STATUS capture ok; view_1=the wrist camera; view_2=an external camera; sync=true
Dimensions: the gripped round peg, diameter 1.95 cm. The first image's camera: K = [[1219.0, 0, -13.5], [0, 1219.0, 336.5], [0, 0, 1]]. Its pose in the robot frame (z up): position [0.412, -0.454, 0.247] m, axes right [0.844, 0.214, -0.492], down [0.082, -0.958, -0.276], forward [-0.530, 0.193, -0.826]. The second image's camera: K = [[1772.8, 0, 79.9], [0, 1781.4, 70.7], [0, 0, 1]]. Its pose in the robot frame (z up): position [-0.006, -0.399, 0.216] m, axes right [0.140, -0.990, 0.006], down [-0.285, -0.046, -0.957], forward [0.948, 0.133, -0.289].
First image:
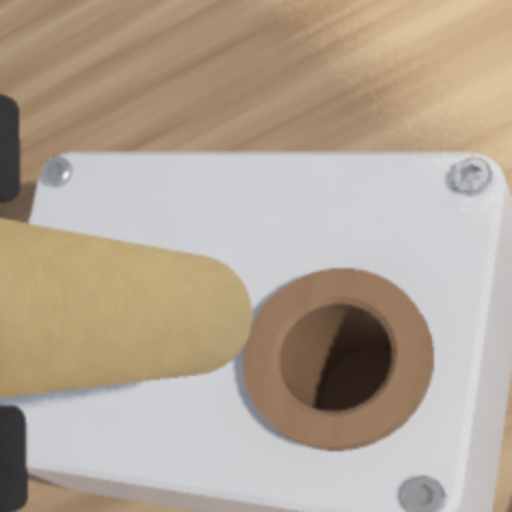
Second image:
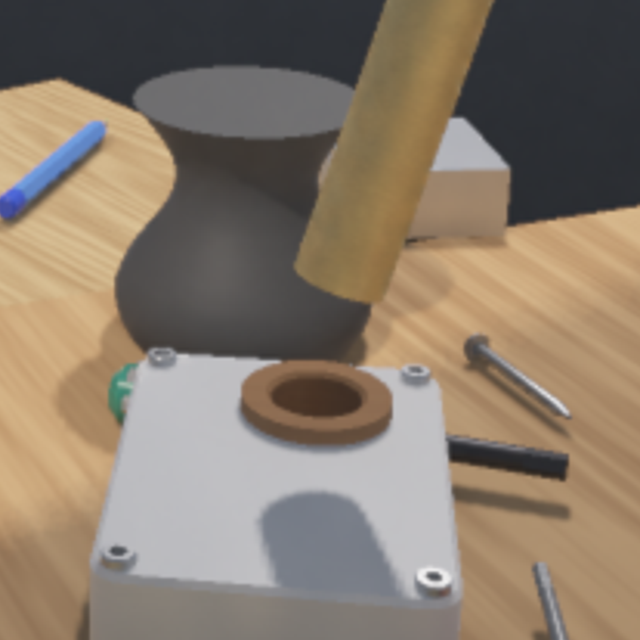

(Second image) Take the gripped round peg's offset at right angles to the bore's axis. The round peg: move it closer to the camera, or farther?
Farther
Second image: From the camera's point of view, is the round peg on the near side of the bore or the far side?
The near side.
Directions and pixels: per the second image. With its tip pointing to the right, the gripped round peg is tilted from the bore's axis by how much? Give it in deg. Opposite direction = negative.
-16
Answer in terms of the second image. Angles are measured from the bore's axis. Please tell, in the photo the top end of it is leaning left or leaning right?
right
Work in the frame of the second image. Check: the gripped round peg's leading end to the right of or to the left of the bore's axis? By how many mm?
right, 3.6 mm
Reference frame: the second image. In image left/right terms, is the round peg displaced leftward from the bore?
No
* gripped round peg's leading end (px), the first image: (192, 315)
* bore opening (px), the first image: (332, 355)
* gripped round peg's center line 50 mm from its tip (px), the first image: (72, 311)
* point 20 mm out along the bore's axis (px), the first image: (301, 323)
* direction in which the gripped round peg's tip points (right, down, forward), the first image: [0.45, -0.01, 0.89]
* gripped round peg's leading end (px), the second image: (339, 281)
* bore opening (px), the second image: (316, 393)
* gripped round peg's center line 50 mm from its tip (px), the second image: (420, 53)
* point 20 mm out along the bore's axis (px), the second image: (320, 309)
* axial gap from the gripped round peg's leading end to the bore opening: 32.6 mm
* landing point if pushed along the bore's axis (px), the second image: (332, 424)
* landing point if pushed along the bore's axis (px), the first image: (255, 366)
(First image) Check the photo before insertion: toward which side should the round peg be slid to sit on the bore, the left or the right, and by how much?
The right, 14.2 mm
